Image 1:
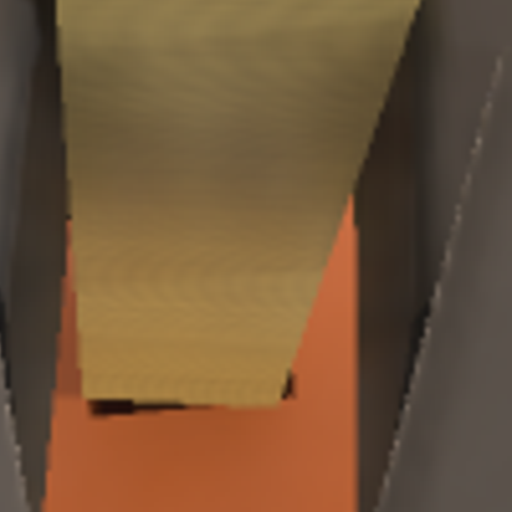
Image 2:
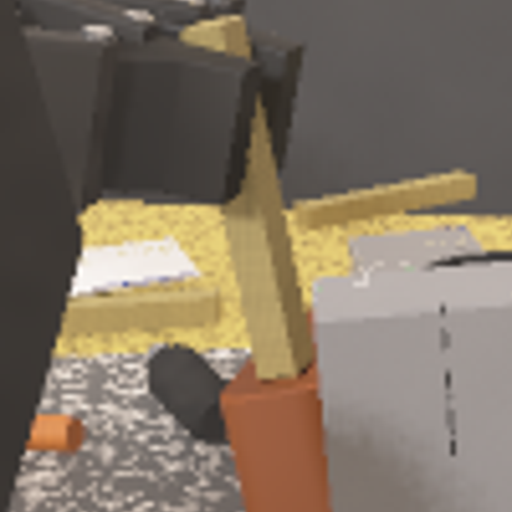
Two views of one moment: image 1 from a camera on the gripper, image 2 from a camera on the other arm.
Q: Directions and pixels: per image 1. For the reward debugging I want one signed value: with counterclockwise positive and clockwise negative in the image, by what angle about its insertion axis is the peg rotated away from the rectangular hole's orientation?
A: -9°
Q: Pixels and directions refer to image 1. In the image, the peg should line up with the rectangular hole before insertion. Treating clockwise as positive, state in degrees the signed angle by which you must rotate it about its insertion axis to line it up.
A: -9°
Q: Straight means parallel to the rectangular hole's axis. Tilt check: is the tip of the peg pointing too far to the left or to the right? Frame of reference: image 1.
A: left
